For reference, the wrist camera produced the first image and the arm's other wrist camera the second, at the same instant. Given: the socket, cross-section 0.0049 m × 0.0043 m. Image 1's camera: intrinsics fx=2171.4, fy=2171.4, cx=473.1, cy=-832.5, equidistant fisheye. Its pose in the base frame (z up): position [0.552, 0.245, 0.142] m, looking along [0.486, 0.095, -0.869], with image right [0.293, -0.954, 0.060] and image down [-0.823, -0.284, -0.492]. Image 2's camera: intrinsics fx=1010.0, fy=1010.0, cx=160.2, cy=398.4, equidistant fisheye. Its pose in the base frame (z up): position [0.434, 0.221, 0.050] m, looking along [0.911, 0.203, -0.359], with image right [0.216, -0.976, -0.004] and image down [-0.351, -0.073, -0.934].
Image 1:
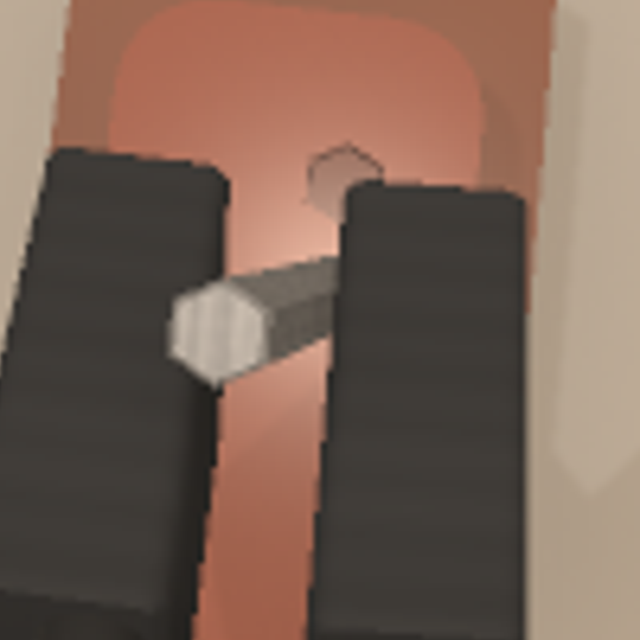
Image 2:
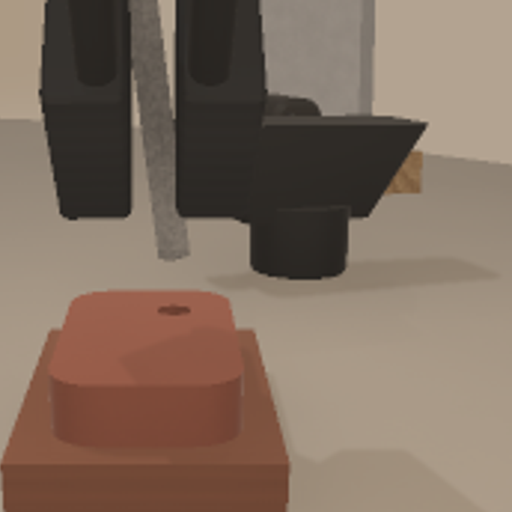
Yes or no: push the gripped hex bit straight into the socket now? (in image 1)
No. Swing the gripped hex bit's upper end 7° to the right and 3° toward the top of the picture, pivoting on its bottom. Shift the gripped hex bit 1 mm to the right and 7 mm toward the top of the picture. Then push it straight in.
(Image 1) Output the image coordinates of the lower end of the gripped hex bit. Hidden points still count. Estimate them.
[334, 293]
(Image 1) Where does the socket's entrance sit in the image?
[344, 183]
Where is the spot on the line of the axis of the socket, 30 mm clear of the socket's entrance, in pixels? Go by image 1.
[346, 153]
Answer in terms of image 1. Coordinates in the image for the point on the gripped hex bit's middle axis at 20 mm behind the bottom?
[276, 314]
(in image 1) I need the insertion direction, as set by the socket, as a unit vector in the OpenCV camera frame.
[-0.06, 0.49, 0.87]
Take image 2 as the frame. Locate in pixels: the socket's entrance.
[173, 310]
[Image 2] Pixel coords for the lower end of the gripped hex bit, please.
[174, 255]
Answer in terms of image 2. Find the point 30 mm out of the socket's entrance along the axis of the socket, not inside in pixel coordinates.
[173, 78]
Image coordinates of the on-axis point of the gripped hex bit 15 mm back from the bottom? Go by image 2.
[158, 134]
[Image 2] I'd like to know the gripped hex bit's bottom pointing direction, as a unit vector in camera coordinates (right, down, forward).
[0.13, 0.90, 0.41]
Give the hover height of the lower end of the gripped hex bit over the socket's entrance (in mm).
9
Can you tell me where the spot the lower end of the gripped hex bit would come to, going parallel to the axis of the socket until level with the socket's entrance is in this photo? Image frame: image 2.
[174, 324]
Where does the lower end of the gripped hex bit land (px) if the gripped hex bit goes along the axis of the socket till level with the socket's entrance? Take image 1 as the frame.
[334, 293]
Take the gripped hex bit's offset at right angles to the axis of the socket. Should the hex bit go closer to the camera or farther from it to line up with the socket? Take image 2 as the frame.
Farther
